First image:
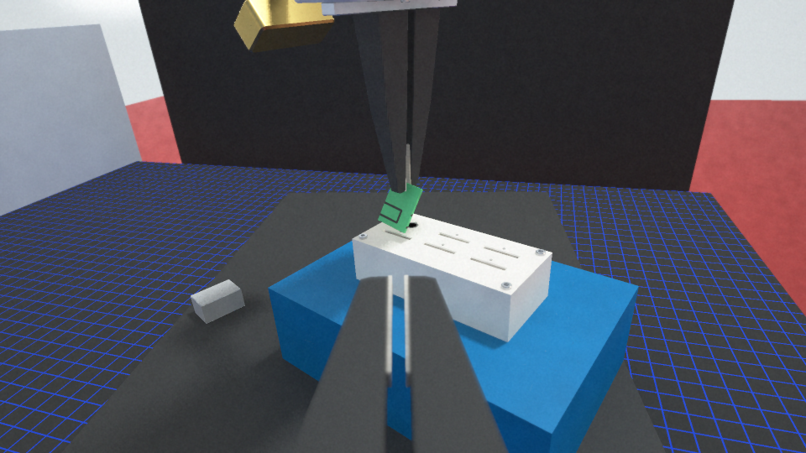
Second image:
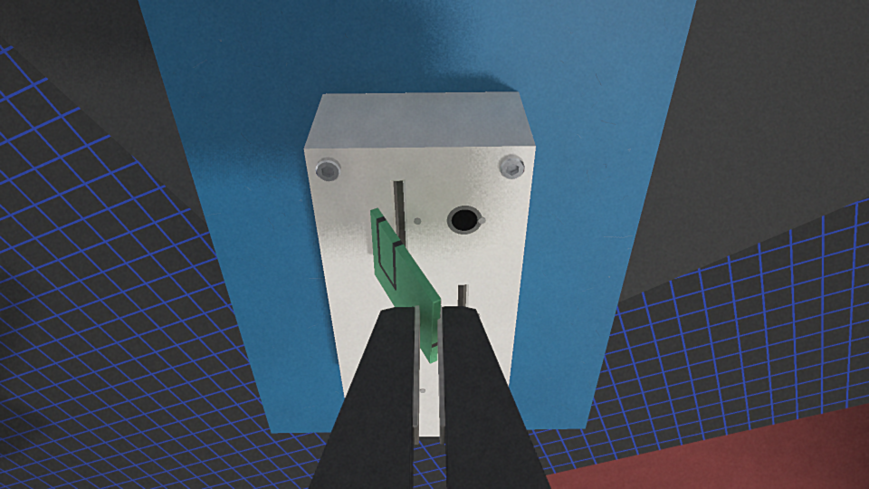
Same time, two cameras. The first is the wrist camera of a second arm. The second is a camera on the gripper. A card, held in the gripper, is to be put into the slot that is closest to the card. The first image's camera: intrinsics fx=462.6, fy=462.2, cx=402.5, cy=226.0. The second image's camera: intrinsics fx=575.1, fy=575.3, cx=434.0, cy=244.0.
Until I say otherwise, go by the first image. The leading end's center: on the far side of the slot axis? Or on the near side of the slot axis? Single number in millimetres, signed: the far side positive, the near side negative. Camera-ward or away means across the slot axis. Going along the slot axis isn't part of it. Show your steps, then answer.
The first image: leading end at (391, 226), slot at (396, 234)
The second image: leading end at (375, 242), slot at (400, 221)
Let g be the gap along the axis, d the offset away from the first image's camera, and s the offset to the right in the first image
s ≈ -3.5 mm
In the first image it looks 5.5 mm out along the axis: 0.89 g + 0.45 d = 5.5
In the second image it looks 5.9 mm out along the axis: 0.58 g - 0.59 d + 0.56 s = 5.9
Solving: g = 8.6 mm, d = -4.8 mm
So: -4.8

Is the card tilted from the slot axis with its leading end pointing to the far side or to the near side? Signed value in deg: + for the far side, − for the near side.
-16

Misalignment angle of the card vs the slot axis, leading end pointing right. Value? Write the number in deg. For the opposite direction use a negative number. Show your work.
Leading end at (391, 226)
30 mm back along its center line: (407, 186)
If it were straight, that would be at (388, 185)
The difference has a component of 18.9 px right
At about 1.49 px/mm, that's 18.9 / 1.49 = 12.7 mm
Its tail end leans asin(12.7 / 30) = 25° that way, so its leading end points left
So: -25

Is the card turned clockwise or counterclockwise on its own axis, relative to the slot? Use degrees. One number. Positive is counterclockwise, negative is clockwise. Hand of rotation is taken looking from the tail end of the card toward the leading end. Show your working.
Across its leading end, its midline runs from (378, 220) to (404, 233)
Matched to the slot, that would run from (378, 220) to (404, 233)
So it's rolled about 0°
So: 0

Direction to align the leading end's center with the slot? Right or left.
Right

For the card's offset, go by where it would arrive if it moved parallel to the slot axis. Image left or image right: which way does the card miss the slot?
Image left

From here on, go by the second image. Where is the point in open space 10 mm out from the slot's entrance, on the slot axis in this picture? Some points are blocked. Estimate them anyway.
(398, 243)

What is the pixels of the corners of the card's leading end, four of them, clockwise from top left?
(369, 209), (377, 207), (381, 271), (374, 274)

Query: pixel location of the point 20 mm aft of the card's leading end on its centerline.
(411, 296)

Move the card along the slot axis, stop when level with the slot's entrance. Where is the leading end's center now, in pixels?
(378, 222)

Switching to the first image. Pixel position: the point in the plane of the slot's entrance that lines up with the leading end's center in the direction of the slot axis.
(392, 237)
